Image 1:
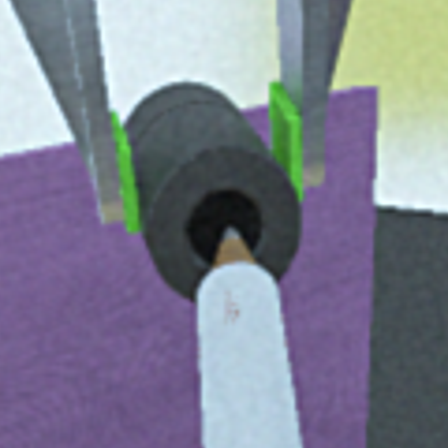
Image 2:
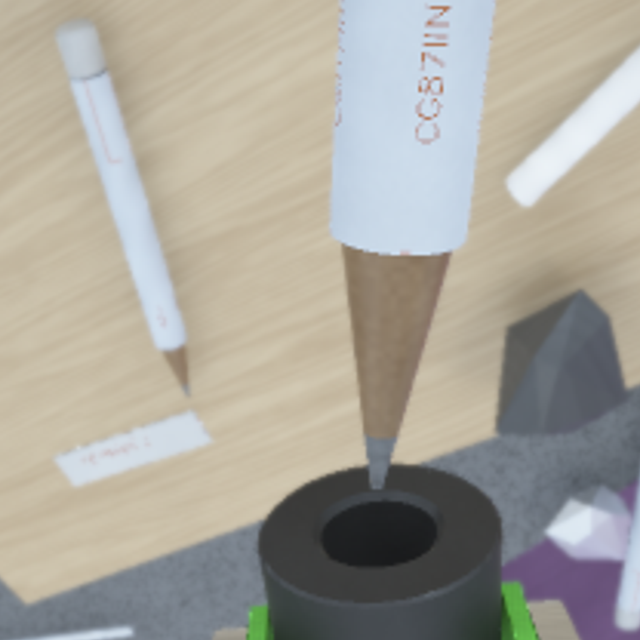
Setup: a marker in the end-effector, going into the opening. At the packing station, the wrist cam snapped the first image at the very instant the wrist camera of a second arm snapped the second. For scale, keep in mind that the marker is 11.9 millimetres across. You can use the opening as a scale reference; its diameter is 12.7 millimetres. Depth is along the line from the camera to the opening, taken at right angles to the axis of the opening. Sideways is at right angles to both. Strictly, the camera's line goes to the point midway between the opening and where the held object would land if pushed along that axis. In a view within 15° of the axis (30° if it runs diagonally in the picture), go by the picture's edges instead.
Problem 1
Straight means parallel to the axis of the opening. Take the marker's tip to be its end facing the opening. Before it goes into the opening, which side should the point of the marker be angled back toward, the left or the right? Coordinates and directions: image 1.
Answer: It should be angled back toward the left.

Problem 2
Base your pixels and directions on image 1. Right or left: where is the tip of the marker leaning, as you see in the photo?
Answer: right

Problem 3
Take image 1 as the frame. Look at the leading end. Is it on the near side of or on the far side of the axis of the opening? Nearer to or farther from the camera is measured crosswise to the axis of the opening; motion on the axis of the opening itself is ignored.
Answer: Near side

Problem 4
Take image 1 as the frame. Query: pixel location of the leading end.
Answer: (230, 232)

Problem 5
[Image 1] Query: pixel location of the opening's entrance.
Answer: (225, 230)

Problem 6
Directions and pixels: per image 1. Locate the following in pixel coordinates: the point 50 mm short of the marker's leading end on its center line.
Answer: (246, 387)

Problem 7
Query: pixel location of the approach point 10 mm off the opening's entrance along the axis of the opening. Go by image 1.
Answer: (237, 251)

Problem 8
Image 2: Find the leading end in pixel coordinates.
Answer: (376, 486)

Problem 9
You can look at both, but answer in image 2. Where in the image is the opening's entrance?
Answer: (378, 527)

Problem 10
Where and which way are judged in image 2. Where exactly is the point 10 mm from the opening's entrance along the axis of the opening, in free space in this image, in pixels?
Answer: (371, 446)

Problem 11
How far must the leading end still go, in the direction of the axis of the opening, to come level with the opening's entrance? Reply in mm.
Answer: 6 mm

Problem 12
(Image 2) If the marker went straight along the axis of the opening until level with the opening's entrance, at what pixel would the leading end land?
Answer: (380, 537)

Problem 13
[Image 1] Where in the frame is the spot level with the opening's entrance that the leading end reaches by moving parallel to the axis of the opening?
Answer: (223, 219)
